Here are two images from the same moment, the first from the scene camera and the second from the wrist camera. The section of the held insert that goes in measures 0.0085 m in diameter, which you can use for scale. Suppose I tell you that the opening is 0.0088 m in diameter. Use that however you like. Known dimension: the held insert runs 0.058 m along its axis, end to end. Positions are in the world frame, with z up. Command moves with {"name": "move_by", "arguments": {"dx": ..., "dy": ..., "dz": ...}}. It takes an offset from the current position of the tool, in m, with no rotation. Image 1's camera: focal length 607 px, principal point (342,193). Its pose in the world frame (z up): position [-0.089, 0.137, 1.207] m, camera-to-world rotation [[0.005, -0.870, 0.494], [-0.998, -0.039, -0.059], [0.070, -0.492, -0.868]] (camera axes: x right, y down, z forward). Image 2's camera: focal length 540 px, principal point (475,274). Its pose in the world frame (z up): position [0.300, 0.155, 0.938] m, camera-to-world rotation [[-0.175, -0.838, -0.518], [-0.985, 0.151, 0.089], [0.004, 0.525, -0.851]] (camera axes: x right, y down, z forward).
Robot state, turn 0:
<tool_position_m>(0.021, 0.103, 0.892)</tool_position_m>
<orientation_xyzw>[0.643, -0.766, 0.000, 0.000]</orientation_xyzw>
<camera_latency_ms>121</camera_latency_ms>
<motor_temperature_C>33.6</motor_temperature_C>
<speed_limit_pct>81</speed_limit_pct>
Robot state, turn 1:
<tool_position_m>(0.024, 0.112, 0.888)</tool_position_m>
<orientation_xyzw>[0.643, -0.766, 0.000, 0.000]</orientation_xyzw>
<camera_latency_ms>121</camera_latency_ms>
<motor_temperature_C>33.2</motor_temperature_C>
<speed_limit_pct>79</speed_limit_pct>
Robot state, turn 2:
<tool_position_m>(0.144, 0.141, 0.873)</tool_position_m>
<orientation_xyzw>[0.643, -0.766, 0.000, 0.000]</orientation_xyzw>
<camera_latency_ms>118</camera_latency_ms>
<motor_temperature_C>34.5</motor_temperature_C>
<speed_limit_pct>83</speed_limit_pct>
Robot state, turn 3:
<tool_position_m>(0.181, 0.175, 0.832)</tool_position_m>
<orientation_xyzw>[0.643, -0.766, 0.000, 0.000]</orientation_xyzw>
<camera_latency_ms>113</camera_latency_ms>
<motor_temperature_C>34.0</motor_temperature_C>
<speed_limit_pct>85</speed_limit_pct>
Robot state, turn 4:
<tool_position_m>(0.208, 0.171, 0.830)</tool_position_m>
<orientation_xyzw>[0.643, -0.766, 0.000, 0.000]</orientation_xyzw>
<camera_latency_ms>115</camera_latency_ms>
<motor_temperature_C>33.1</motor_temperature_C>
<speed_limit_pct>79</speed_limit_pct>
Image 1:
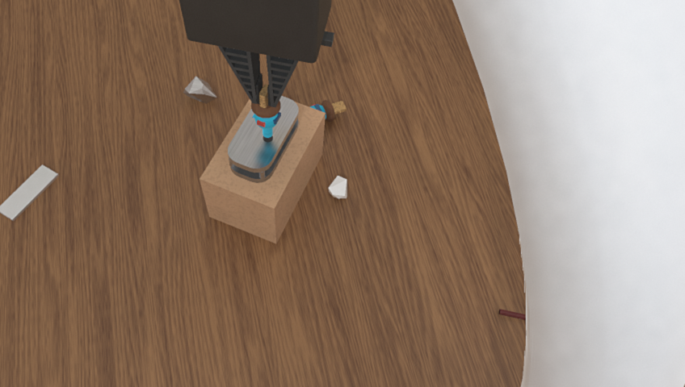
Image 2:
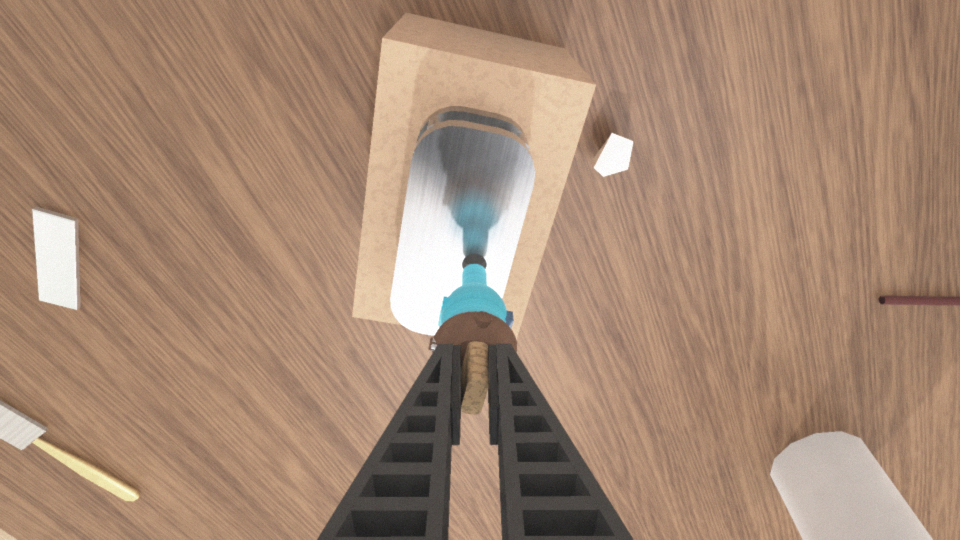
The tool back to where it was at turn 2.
{"name": "move_by", "arguments": {"dx": -0.064, "dy": -0.030, "dz": 0.043}}
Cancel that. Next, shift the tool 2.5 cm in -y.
{"name": "move_by", "arguments": {"dx": 0.000, "dy": -0.025, "dz": 0.000}}
